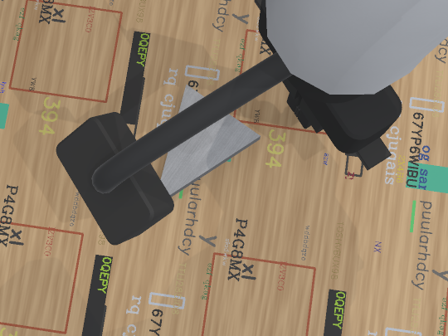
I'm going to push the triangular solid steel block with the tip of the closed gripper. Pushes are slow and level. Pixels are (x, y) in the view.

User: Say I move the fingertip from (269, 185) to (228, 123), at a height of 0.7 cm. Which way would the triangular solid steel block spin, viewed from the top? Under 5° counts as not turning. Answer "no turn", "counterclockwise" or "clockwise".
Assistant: counterclockwise
